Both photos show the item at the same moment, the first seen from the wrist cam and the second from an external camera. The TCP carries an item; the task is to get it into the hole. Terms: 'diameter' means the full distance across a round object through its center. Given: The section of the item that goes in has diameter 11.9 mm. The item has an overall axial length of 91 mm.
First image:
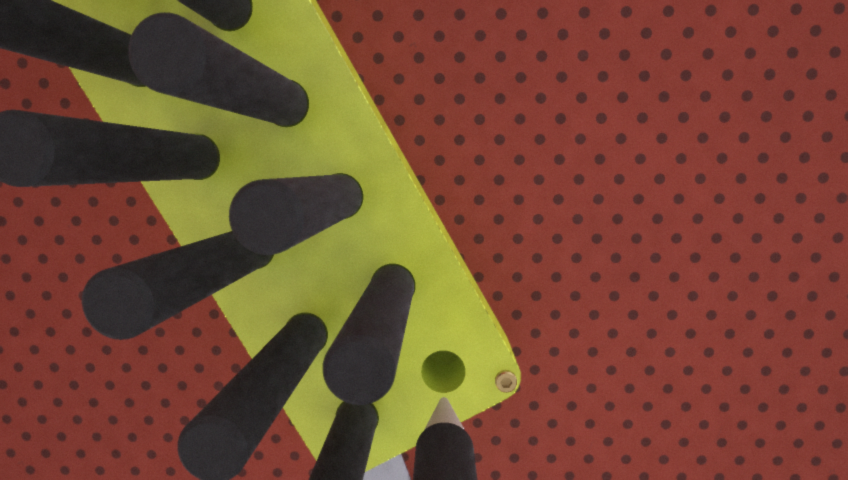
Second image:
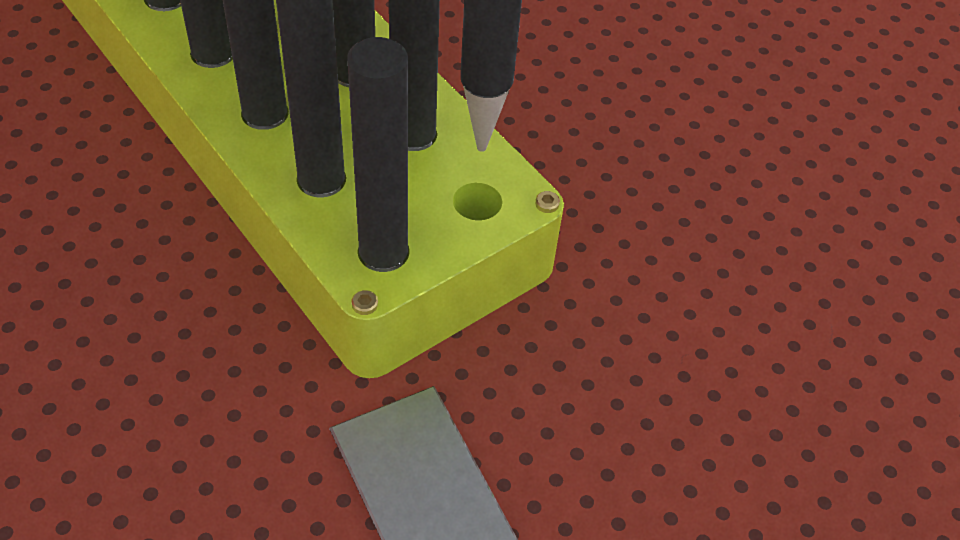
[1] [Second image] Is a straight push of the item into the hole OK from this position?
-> Yes. It's lined up and straight, so push it straight in.
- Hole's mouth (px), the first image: [443, 371]
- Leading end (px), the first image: [443, 401]
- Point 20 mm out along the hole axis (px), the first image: [443, 400]
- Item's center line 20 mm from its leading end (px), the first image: [444, 439]
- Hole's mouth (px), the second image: [477, 201]
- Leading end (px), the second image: [481, 148]
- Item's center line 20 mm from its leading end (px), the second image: [486, 91]
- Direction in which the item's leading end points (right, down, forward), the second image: [-0.05, 0.60, 0.80]
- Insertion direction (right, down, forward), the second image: [-0.05, 0.60, 0.80]
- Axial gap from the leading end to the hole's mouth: 20.9 mm
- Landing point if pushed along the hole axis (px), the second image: [477, 201]
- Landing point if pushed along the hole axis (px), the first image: [443, 371]
